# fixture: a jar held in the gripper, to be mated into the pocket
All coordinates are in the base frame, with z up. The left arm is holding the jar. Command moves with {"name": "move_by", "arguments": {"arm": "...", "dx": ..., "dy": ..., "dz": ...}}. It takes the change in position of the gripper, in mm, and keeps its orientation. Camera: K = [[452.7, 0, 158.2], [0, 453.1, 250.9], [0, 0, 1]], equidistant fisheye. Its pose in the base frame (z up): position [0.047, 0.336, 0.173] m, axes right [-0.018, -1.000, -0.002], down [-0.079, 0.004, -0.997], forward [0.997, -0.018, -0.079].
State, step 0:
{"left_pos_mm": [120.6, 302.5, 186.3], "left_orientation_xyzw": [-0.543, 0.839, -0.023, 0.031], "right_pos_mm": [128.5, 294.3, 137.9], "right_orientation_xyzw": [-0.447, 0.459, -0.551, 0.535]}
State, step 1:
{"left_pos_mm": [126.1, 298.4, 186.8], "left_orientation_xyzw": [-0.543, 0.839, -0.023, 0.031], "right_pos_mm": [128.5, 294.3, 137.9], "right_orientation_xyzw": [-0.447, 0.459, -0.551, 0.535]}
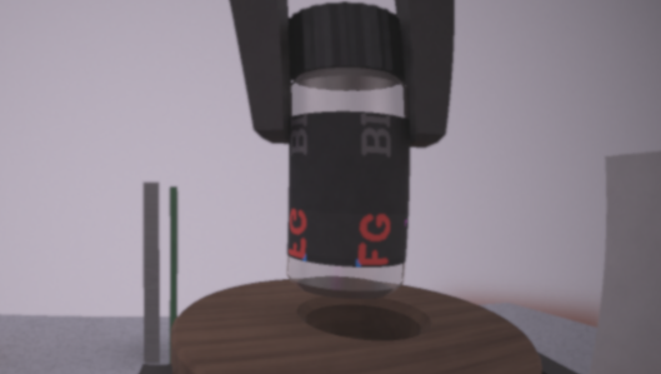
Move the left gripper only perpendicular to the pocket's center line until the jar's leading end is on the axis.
{"name": "move_by", "arguments": {"arm": "left", "dx": 2.3, "dy": -6.6, "dz": 0.4}}
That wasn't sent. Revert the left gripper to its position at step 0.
{"name": "move_by", "arguments": {"arm": "left", "dx": -5.5, "dy": 4.1, "dz": -0.5}}
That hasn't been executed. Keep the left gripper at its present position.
{"name": "move_by", "arguments": {"arm": "left", "dx": 0.0, "dy": 0.0, "dz": 0.0}}
